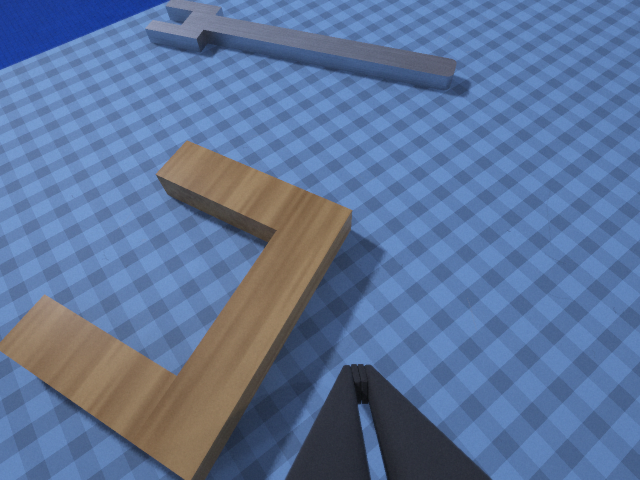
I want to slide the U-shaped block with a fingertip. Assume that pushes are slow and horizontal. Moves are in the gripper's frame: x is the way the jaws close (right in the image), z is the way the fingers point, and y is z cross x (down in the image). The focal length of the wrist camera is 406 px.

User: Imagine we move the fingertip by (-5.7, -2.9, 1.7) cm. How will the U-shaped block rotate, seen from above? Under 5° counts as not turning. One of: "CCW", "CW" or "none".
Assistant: none

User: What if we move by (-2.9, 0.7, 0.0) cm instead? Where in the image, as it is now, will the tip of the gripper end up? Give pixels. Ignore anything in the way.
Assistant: (283, 392)

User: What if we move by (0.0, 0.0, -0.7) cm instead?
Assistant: (358, 380)

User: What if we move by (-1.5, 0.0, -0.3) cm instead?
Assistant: (320, 377)

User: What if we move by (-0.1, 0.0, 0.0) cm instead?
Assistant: (355, 374)
